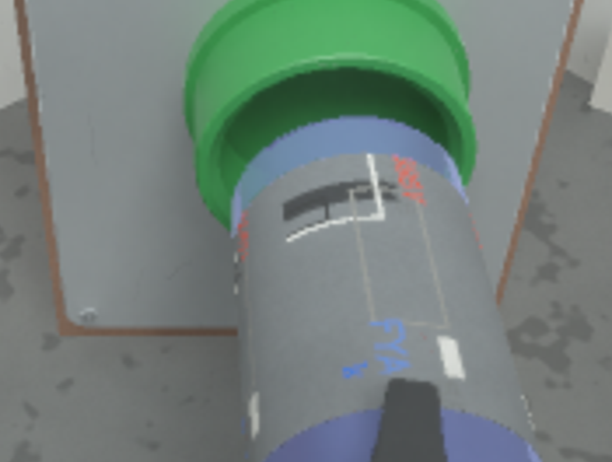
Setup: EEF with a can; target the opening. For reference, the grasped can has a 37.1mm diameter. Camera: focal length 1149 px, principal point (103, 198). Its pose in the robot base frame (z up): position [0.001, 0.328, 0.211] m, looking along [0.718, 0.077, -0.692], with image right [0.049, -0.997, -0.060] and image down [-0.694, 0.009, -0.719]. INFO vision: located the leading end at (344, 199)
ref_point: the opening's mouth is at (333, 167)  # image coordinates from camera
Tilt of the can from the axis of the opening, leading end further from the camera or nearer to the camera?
further

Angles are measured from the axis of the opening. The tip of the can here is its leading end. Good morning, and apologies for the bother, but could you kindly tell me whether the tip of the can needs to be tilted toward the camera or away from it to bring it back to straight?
Toward

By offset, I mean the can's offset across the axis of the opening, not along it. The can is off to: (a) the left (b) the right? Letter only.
b
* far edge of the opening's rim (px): (345, 245)
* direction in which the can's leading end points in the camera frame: [0.05, -0.66, 0.75]
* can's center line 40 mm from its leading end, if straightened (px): (373, 398)
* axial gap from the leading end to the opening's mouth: 9 mm

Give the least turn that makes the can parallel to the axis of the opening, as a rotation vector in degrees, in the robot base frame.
[0, -3, 0]

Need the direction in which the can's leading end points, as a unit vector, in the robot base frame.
[1.00, 0.00, -0.05]
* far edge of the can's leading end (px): (354, 269)

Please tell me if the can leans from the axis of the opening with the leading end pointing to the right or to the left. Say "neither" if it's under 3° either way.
neither
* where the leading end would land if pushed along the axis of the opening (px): (339, 163)
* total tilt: 3°
